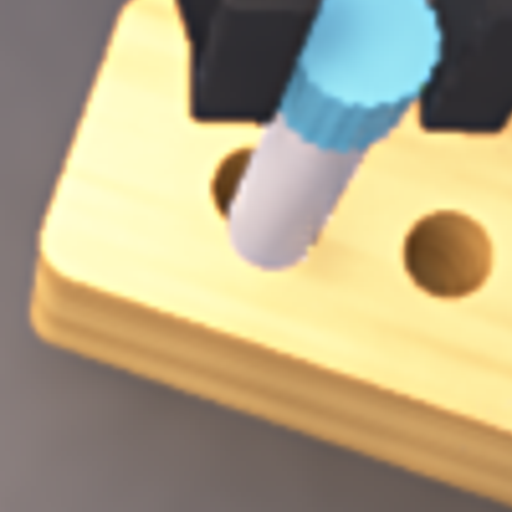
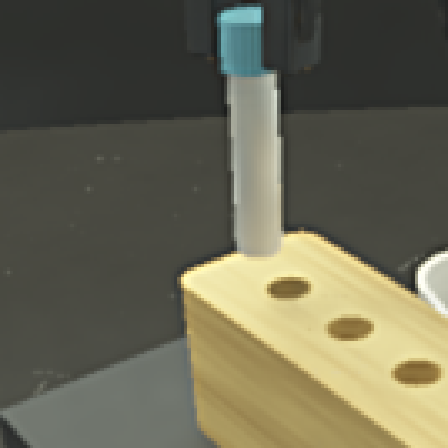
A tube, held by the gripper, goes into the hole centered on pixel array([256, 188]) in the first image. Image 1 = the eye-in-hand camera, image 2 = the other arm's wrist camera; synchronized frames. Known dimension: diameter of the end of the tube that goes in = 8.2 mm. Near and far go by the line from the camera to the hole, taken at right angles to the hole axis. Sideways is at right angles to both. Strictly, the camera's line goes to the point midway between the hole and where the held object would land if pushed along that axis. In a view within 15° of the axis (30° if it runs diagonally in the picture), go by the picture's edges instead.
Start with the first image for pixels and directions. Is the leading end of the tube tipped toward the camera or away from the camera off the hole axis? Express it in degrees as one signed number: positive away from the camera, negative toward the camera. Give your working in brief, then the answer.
If it were straight, the tube would be seen about 17° from end-on
It's seen about 20° from end-on
Its back end leans 20 - 17 = 3° away from the camera, so its leading end points toward the camera
Final answer: -3
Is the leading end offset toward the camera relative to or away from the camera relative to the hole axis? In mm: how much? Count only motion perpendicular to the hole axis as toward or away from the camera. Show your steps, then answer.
The first image: leading end at (269, 231), hole at (256, 188)
The second image: leading end at (259, 250), hole at (288, 287)
Let g be the gap along the axis, d the offset away from the first image's camera, and s the offset to the right in the first image
s ≈ 3.1 mm
In the first image it looks -2.9 mm out along the axis: 0.3 g + 0.95 d - 0.02 s = -2.9
In the second image it looks 7.1 mm out along the axis: 0.87 g + 0.18 d - 0.45 s = 7.1
Solving: g = 11.1 mm, d = -6.5 mm
Final answer: Toward, 6.5 mm
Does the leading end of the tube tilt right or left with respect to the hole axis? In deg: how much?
Right, 2 deg
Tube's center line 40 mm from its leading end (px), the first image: (353, 63)
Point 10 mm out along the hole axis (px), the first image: (271, 159)
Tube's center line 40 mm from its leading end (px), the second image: (250, 41)
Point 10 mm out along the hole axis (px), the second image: (285, 241)
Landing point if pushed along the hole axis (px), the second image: (264, 303)
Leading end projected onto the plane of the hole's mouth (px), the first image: (252, 259)
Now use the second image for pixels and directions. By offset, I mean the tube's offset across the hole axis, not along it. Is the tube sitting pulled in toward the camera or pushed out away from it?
Pulled in toward the camera, 5.3 mm.
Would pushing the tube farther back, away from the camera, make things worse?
No
